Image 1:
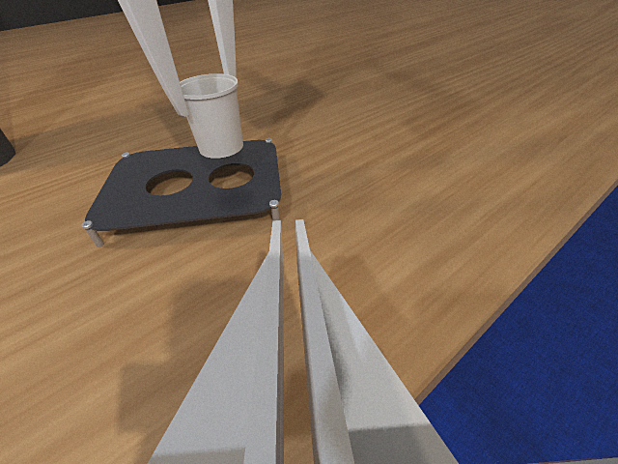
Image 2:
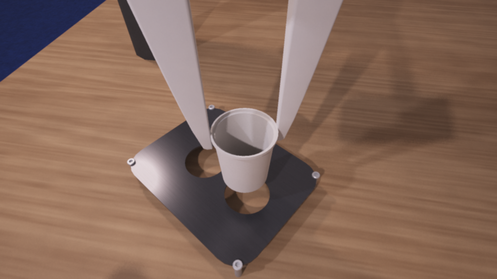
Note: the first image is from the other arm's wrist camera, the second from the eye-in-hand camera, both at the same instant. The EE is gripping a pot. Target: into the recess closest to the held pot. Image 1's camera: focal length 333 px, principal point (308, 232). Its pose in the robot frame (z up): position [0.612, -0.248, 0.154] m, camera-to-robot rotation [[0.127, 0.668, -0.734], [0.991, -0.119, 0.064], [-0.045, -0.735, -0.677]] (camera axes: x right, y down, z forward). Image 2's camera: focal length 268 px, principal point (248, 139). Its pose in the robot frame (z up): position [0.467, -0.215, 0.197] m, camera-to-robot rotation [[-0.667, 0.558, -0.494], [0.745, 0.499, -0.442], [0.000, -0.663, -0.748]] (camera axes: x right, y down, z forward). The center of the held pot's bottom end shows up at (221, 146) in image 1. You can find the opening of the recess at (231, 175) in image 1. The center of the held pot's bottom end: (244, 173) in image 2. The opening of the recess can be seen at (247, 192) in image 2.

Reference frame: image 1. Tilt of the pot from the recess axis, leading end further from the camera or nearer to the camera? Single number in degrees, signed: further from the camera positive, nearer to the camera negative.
0
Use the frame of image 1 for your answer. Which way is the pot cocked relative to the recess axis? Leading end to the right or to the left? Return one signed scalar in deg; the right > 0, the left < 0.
0
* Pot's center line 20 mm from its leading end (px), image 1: (214, 119)
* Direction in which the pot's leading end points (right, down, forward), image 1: [0.04, 0.74, 0.68]
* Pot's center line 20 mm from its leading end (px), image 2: (244, 155)
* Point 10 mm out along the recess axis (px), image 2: (247, 185)
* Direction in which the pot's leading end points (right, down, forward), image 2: [0.00, 0.66, 0.75]
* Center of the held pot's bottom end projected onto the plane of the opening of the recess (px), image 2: (245, 190)
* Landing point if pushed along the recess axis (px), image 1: (228, 175)
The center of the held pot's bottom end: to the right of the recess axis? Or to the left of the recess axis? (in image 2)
Left
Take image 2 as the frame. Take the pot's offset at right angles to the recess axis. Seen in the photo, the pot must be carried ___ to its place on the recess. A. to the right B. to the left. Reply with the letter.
A
